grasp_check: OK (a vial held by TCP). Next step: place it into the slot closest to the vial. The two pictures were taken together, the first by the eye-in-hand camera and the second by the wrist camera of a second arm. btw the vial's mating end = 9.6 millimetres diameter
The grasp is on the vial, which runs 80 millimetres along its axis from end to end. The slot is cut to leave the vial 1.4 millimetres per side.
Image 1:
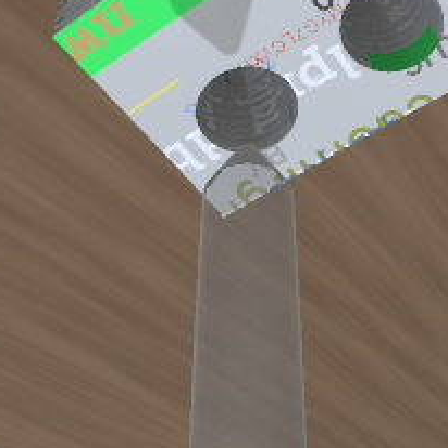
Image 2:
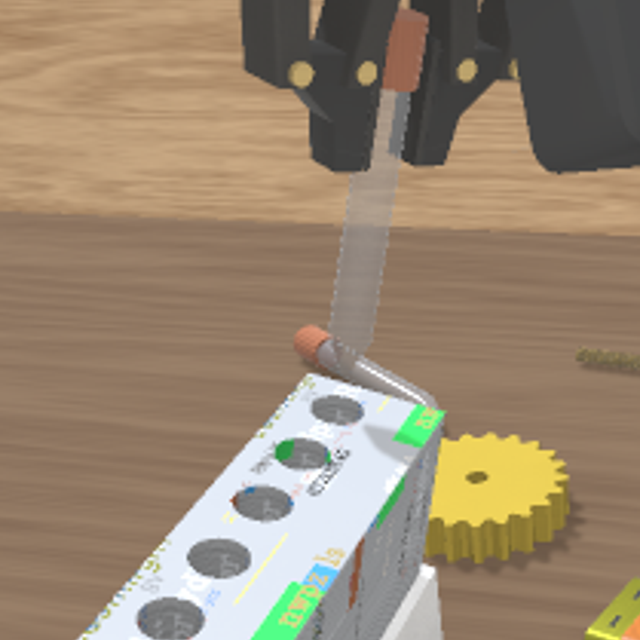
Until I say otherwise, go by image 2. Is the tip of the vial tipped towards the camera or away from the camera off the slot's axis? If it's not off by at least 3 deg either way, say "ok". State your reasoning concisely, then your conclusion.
If it were straight, the vial would be seen about 59° from end-on
It's seen about 65° from end-on
Its back end leans 65 - 59 = 6° away from the camera, so its tip points towards the camera
Answer: towards

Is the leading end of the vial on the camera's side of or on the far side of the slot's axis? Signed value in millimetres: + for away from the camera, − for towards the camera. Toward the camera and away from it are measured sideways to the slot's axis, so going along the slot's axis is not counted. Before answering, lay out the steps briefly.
Image 2: tip at (344, 372), slot at (337, 409)
Image 1: tip at (247, 152), slot at (247, 110)
Let g be the gap along the axis, d the offset away from image 2's camera, and s the offset to the right in image 2
s ≈ 0.7 mm
In image 2 it looks 8.4 mm out along the axis: 0.84 g + 0.54 d = 8.4
In image 1 it looks -0.8 mm across the axis (right is positive): -0.73 d - 0.69 s = -0.8
Solving: g = 9.7 mm, d = 0.4 mm
Answer: +0.4

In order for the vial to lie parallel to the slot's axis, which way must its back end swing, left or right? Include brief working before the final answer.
Tip at (344, 372)
50 mm back along its center line: (377, 157)
If it were straight, that would be at (367, 164)
The difference has a component of 9.1 px right
At about 4.86 px/mm, that's 9.1 / 4.86 = 1.9 mm
Its back end leans asin(1.9 / 50) = 2° that way, so its tip points left
Answer: left
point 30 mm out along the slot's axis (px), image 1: (276, 264)
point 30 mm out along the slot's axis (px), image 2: (350, 293)
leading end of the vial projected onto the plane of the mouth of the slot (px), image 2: (340, 409)
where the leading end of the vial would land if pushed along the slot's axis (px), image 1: (240, 110)

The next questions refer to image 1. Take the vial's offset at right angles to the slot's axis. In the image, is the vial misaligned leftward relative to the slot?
Yes

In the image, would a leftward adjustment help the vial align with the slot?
No
